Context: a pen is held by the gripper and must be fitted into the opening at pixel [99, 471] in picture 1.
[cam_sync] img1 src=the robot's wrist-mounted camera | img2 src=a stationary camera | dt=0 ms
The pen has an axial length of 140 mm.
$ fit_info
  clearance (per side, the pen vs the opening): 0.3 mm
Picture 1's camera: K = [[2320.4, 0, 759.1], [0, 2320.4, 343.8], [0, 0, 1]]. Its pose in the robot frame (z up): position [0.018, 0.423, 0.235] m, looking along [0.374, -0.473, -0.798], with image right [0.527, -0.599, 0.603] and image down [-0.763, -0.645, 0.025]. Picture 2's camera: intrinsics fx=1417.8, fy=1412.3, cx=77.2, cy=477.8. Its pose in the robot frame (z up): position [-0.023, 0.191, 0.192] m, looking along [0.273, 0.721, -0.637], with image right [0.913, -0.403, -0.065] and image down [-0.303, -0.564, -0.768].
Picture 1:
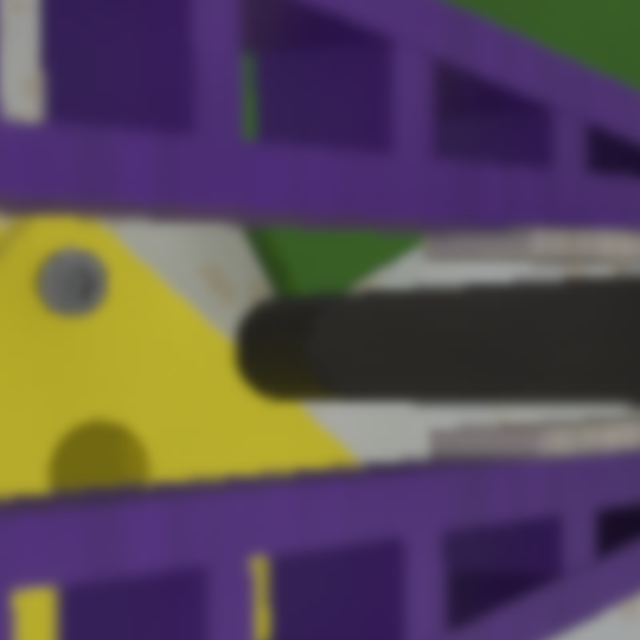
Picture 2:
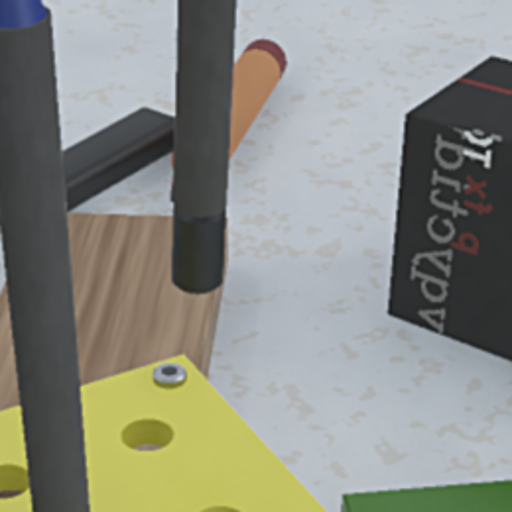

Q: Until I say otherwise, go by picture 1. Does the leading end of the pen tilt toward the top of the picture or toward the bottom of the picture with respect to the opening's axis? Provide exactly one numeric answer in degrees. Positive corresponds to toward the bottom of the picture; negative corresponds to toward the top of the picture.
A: 2

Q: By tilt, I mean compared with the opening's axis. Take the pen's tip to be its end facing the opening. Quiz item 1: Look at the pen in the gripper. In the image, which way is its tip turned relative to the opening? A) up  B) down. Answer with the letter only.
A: B

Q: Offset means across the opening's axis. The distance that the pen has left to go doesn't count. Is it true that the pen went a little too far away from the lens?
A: Yes

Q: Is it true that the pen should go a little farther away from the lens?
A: No

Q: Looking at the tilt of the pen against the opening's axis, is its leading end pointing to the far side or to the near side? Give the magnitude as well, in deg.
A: near side, 1°

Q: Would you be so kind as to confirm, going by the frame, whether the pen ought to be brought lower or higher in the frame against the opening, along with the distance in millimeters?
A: Lower, 11.4 mm

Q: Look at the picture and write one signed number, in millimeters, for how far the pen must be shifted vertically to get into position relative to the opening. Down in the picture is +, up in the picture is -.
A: +11.4 mm
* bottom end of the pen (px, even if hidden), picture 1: (275, 348)
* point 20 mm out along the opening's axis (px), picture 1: (198, 490)
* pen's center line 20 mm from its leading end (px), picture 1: (409, 345)
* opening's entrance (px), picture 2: (147, 434)
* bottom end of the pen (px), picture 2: (197, 284)
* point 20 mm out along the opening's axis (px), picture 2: (143, 333)
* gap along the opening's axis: 23.5 mm
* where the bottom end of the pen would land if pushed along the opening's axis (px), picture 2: (198, 403)
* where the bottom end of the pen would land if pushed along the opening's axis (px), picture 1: (153, 341)
